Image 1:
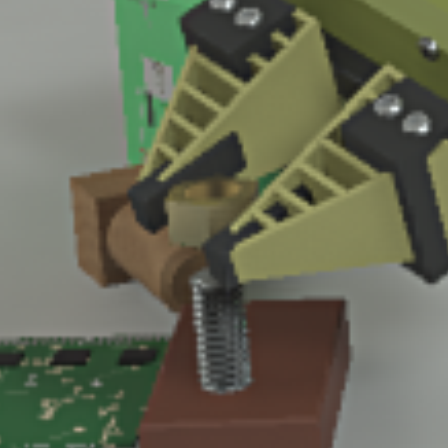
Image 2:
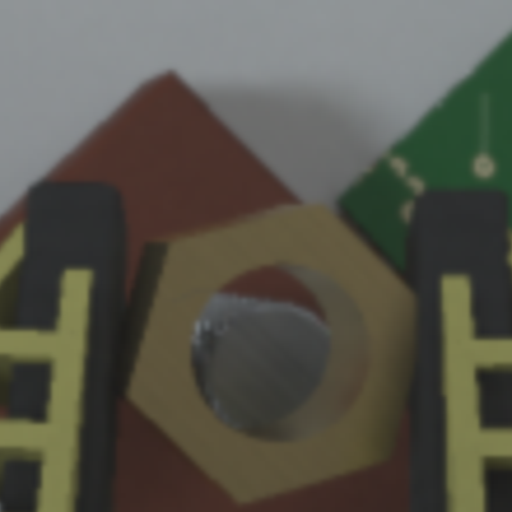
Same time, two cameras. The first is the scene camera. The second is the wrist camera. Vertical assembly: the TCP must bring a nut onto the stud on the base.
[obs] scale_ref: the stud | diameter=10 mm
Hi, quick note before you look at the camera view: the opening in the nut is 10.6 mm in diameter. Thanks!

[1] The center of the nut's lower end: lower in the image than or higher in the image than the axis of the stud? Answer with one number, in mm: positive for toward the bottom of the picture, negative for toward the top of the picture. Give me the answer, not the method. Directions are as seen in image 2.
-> -3
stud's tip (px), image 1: x=217, y=275
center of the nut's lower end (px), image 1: x=216, y=234
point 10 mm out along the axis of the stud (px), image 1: x=212, y=224
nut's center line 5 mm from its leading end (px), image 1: x=213, y=208
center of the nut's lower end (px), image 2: x=247, y=344
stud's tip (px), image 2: x=276, y=373
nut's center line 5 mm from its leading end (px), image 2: x=267, y=349
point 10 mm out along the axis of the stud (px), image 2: x=316, y=384
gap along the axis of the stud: 10 mm
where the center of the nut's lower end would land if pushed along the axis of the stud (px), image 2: x=213, y=336
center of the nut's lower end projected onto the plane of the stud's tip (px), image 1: x=220, y=283

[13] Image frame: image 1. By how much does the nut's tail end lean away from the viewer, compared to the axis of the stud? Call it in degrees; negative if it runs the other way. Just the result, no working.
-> 0.0

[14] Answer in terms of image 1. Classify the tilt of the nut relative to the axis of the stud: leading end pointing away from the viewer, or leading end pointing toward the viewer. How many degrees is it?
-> 0.0 degrees
